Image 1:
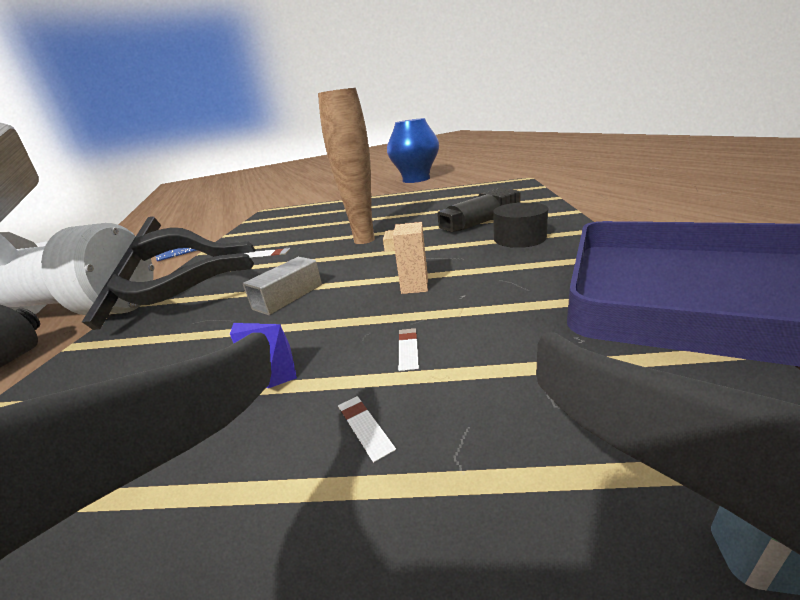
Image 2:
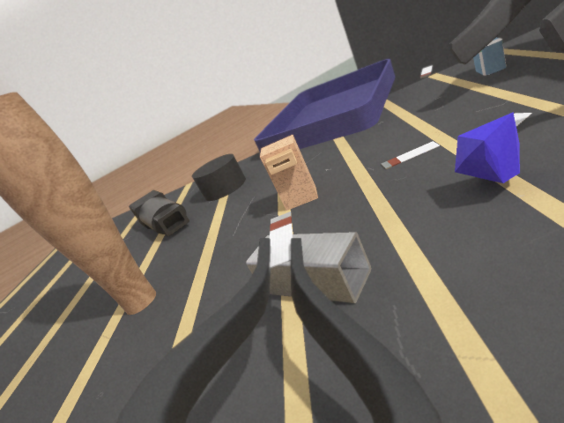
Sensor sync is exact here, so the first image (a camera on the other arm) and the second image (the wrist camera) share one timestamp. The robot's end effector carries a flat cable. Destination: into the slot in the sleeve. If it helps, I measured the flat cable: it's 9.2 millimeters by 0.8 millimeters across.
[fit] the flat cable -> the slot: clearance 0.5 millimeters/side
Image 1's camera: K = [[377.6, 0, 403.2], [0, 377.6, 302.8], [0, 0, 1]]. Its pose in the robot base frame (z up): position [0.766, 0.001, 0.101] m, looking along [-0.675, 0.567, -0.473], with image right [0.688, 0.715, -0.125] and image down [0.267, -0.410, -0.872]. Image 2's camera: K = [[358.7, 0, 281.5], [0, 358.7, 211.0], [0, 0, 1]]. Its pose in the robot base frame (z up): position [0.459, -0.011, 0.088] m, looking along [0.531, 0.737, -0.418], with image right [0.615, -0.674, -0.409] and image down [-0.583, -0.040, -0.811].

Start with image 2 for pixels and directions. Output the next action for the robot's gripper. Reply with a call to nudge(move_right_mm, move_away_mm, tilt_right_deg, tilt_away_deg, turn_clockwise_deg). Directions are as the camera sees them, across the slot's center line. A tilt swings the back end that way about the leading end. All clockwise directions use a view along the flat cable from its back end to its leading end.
nudge(-0.1, -0.1, 0, 0, 0)
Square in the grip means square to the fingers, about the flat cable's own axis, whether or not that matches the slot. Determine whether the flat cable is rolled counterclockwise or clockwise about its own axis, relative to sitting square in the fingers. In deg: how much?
24.1° counterclockwise
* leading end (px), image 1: [287, 251]
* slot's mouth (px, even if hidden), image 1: [385, 241]
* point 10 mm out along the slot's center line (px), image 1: [369, 242]
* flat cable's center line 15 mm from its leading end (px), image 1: [266, 253]
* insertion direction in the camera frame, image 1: [0.99, -0.08, -0.12]
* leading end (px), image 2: [281, 216]
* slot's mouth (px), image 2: [281, 163]
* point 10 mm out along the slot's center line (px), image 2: [281, 169]
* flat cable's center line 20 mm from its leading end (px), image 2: [280, 241]
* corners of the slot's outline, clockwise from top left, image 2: [272, 165], [288, 158], [289, 161], [273, 168]
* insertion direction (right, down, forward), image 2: [0.00, -0.46, 0.89]
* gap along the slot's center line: 64.7 mm
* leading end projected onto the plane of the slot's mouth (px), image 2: [281, 163]
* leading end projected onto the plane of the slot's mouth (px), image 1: [385, 241]
